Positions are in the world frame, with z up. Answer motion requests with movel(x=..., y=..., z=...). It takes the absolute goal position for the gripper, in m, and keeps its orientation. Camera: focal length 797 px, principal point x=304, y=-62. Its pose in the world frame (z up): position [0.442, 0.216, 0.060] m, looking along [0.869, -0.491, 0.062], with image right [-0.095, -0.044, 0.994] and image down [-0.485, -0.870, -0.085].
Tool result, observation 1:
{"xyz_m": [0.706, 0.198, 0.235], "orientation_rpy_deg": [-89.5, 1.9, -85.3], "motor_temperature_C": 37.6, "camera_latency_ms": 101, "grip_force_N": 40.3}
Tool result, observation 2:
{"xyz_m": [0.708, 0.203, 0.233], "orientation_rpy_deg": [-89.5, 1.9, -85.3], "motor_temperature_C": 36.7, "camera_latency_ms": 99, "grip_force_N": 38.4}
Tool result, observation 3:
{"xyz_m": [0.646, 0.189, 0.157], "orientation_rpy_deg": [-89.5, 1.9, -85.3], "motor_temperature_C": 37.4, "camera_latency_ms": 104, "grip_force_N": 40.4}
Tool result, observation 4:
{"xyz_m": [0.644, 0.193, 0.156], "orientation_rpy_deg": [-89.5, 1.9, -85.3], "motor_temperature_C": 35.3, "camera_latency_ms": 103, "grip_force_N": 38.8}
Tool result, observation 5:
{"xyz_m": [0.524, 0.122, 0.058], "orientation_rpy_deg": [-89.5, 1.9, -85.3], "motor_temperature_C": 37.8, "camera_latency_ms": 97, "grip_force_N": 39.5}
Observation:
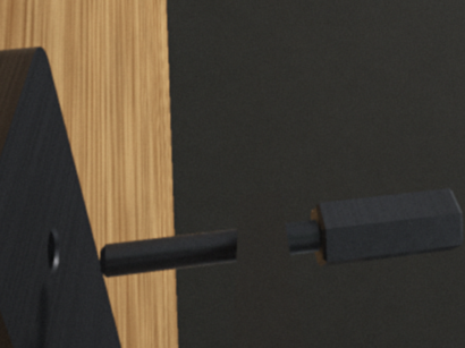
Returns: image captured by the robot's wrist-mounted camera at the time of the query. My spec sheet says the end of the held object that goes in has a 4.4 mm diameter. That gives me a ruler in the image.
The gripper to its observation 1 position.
movel(x=0.706, y=0.198, z=0.235)
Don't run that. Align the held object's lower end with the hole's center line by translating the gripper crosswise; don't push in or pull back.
movel(x=0.527, y=0.121, z=0.058)
